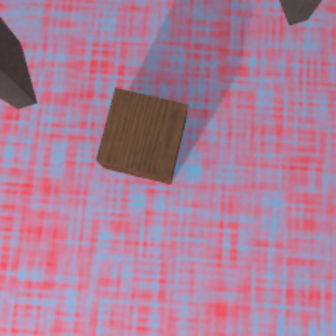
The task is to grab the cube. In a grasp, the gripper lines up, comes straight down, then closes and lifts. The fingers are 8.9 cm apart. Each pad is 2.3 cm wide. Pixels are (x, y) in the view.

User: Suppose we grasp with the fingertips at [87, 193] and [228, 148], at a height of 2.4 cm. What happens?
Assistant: A finger catches its edge, and pushes it aside.
